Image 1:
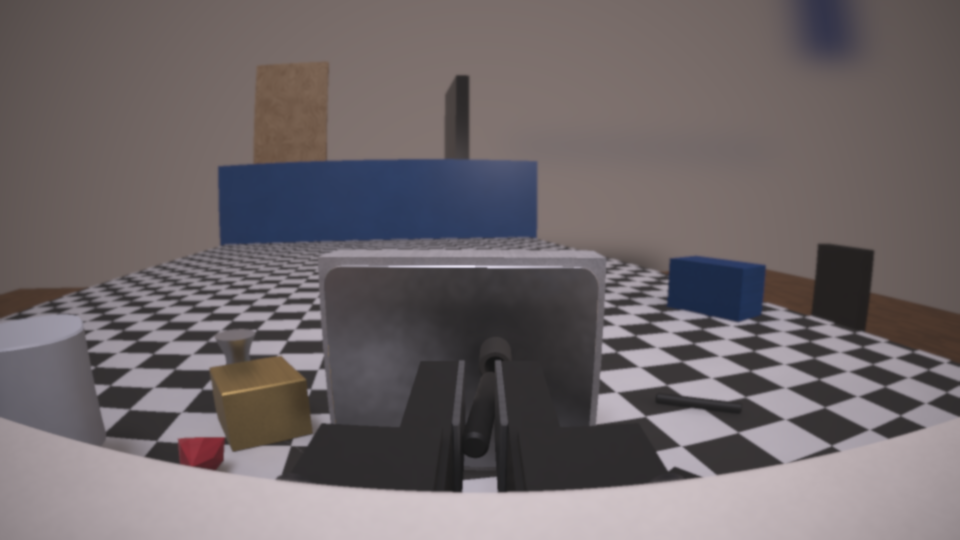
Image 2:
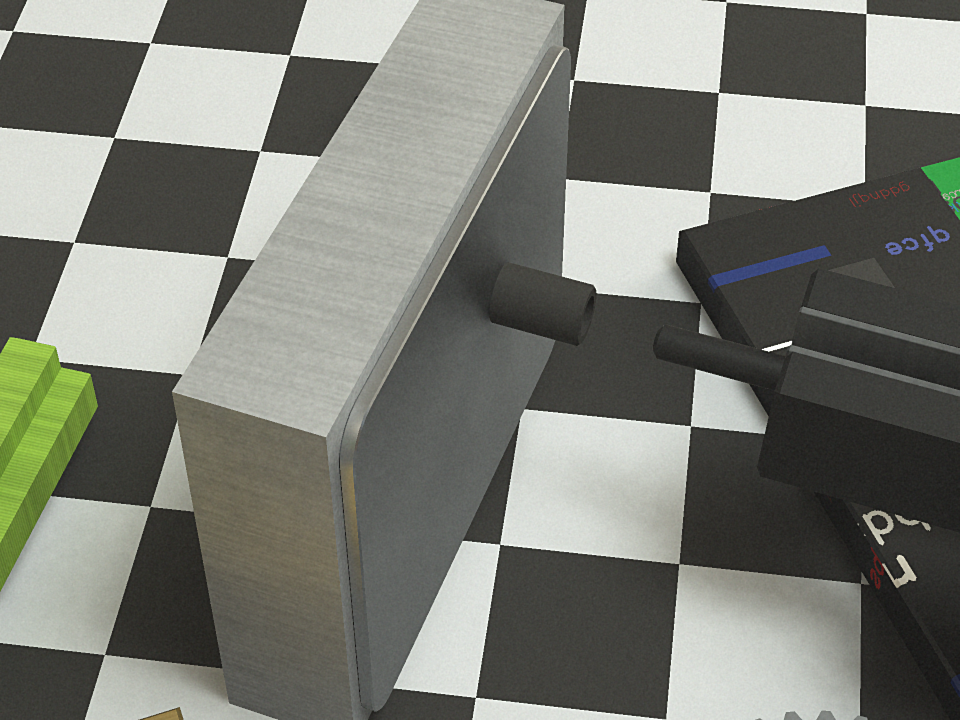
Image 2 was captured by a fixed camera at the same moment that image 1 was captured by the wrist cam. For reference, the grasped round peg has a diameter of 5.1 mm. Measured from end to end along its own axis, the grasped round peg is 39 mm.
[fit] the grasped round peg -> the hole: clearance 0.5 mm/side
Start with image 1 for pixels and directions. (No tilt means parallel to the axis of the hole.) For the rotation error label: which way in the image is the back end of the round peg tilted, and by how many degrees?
Left, 3°
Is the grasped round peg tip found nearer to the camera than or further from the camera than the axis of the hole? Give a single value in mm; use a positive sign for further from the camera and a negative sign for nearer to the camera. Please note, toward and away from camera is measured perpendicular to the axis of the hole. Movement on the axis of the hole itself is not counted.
0
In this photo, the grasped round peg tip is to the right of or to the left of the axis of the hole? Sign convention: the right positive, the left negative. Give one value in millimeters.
-1
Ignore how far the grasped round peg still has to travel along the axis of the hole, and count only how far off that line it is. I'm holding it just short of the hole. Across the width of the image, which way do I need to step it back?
To the right.
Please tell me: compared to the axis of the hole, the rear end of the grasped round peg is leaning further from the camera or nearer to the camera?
nearer
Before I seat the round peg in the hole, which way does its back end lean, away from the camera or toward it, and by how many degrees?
Toward the camera, by 4 degrees.
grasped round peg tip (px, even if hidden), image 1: (490, 380)
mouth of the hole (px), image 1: (495, 366)
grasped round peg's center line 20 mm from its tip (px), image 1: (483, 408)
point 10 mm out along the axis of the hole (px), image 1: (495, 380)
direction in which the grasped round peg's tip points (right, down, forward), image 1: [0.09, -0.07, 0.99]
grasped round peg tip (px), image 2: (657, 340)
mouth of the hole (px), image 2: (587, 316)
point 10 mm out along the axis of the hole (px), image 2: (653, 333)
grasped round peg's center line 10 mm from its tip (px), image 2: (724, 358)
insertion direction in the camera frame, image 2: [-0.94, -0.26, 0.23]
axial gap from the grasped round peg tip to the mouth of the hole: 11 mm
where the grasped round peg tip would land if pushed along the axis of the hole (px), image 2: (584, 320)
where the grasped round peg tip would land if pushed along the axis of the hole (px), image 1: (491, 366)
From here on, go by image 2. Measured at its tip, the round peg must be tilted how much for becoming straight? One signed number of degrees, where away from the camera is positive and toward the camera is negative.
-5°
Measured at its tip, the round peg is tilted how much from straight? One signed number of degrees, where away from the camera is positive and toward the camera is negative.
+5°
